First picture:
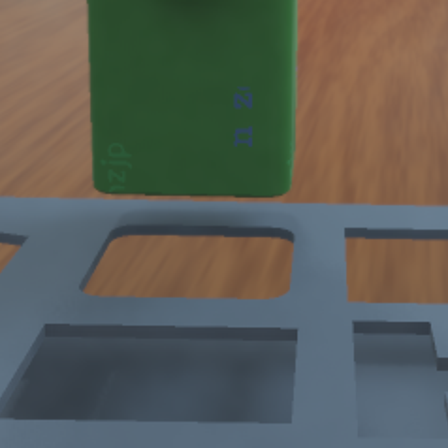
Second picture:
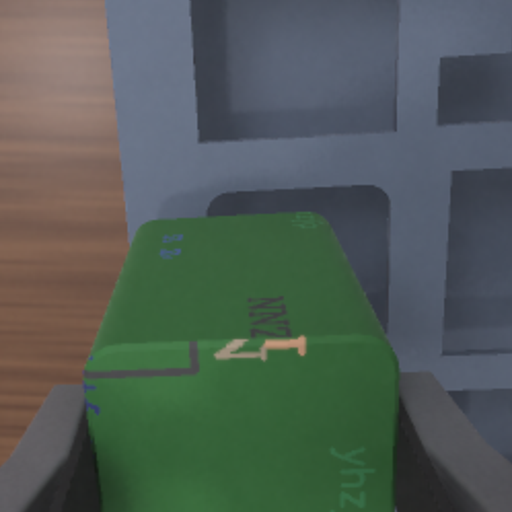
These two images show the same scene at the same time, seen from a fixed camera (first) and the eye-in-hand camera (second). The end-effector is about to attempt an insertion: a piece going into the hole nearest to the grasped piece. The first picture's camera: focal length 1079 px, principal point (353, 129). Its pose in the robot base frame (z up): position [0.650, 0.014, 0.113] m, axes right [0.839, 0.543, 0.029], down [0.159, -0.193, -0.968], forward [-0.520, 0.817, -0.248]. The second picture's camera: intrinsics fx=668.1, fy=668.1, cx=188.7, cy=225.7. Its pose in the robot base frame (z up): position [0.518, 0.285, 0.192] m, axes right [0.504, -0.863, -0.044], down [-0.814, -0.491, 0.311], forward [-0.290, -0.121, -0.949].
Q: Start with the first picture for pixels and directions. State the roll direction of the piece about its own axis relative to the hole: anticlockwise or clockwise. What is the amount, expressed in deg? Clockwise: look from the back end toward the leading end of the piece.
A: 0.0°

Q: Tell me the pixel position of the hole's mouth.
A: (194, 258)

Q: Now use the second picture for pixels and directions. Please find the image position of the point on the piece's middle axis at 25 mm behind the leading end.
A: (237, 350)

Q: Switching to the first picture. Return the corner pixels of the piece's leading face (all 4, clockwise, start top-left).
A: (127, 143), (292, 147), (286, 198), (92, 194)

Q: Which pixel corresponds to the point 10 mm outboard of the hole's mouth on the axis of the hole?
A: (194, 224)

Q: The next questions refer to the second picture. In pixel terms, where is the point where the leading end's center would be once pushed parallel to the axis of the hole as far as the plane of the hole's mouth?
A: (233, 278)

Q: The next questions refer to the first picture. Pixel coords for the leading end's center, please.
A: (200, 168)

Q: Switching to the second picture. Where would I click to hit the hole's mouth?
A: (299, 274)

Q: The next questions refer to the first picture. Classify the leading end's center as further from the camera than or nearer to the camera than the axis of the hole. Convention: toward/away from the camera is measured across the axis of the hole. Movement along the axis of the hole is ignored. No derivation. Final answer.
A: Further

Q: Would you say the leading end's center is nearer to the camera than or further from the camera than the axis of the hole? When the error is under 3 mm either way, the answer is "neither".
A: Further

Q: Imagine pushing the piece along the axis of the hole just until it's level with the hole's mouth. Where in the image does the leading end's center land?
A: (201, 234)

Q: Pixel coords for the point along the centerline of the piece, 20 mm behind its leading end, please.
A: (200, 100)

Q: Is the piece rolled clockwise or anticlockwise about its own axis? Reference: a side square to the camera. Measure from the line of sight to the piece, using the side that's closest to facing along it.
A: Clockwise

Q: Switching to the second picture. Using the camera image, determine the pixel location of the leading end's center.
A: (235, 306)

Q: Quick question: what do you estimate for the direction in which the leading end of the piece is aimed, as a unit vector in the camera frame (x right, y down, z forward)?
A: [0.04, -0.31, 0.95]

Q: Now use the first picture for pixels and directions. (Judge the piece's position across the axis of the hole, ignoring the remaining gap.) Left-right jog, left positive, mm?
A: 1.9 mm

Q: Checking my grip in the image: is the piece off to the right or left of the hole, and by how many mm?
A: Right, 1.9 mm

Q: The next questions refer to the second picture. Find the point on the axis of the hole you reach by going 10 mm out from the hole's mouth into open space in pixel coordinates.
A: (303, 287)
